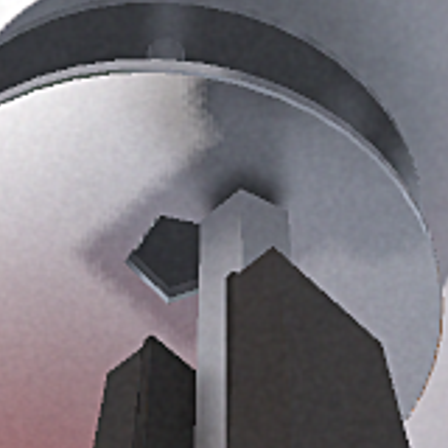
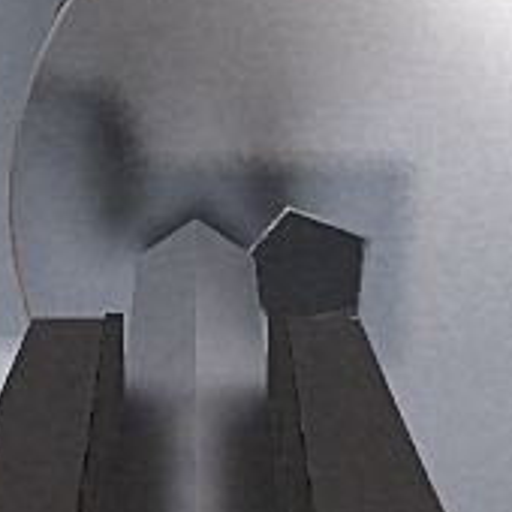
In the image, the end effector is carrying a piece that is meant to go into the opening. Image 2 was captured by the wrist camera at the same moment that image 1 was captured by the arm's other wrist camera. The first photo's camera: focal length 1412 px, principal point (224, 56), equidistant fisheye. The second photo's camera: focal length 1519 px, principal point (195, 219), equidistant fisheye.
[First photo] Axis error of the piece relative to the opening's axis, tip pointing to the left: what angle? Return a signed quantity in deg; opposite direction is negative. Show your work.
Tip at (246, 228)
10 mm back along its center line: (247, 274)
If it were straight, that would be at (247, 274)
The difference has a component of 0.1 px to the left
At about 8.64 px/mm, that's 0.1 / 8.64 = 0.0 mm
Its tail end leans asin(0.0 / 10) = 0° that way
=> 0

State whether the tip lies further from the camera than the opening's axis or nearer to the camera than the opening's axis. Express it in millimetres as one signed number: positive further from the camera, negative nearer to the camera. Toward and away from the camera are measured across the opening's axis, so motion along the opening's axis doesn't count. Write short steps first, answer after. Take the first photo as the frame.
The first photo: tip at (246, 228), opening at (180, 259)
The second photo: tip at (195, 275), opening at (305, 276)
Let g be the gap along the axis, d the offset away from the first photo's camera, and s the offset to the right in the first photo
s ≈ 8.1 mm
In the first photo it looks -4.1 mm out along the axis: 0.55 g + 0.83 d - 0.03 s = -4.1
In the second photo it looks -1.8 mm out along the axis: 0.38 g - 0.53 d - 0.76 s = -1.8
Solving: g = 2.6 mm, d = -6.4 mm
=> -6.4

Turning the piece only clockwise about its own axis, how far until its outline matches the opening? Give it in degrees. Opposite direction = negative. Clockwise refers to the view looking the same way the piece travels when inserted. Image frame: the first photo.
-15
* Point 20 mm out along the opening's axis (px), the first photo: (176, 356)
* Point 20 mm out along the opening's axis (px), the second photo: (322, 369)
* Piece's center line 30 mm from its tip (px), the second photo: (195, 431)
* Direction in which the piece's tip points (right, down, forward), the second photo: [0.00, -0.34, 0.94]
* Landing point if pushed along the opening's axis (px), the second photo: (195, 265)
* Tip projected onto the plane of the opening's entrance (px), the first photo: (245, 217)

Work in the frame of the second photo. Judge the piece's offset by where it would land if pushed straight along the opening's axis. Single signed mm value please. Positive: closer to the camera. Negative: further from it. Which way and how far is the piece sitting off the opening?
2.0

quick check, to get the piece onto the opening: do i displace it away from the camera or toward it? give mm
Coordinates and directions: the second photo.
away from the camera, 2.0 mm
